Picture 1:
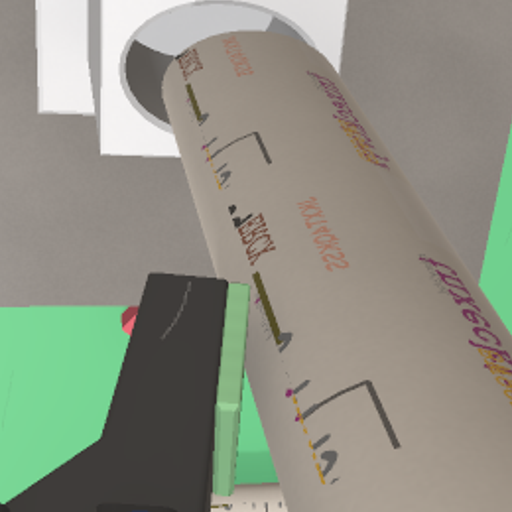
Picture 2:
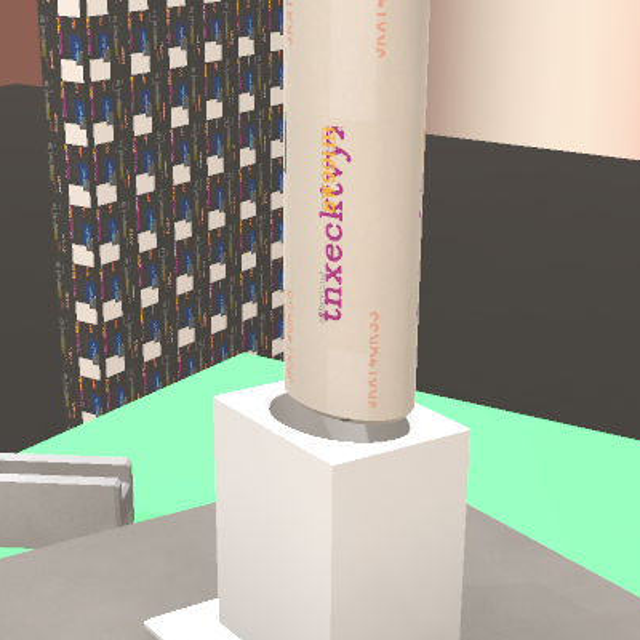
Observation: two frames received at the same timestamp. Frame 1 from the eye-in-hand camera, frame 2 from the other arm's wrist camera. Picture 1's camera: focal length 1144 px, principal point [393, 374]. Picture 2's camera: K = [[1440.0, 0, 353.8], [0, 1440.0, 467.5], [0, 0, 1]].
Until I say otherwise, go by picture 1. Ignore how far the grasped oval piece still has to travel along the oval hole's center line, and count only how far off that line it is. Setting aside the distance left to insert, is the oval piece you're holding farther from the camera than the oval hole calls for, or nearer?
Farther

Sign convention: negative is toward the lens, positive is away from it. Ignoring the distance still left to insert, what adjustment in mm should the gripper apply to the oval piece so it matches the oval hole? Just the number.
-3

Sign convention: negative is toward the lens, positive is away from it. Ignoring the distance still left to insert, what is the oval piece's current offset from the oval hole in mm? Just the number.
3

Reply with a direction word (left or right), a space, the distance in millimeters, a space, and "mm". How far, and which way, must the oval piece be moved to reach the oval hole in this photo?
left 3 mm
